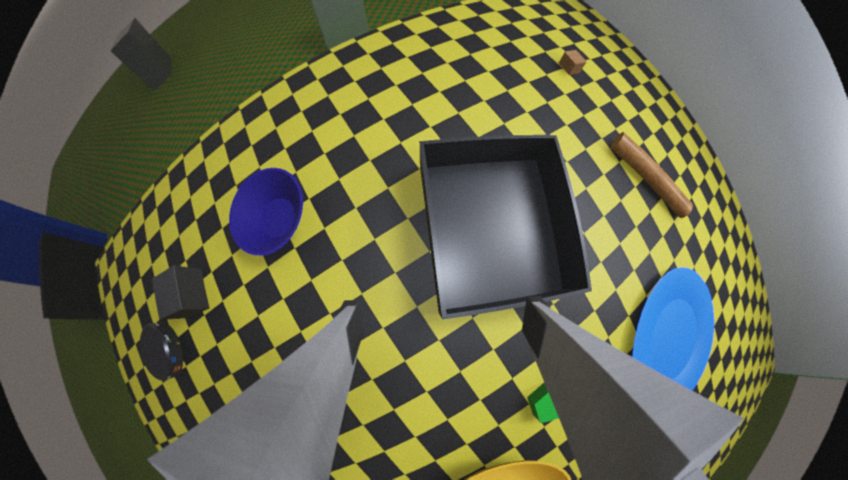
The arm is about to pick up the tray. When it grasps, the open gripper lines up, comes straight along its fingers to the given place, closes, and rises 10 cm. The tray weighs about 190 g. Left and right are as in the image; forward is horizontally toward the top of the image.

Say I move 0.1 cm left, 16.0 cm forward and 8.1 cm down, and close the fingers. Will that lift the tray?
No

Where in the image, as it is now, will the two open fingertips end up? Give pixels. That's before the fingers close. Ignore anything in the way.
(389, 123) and (476, 123)

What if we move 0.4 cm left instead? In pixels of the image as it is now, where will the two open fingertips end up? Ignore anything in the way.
(353, 317) and (516, 314)

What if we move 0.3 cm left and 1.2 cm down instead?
(361, 315) and (511, 312)
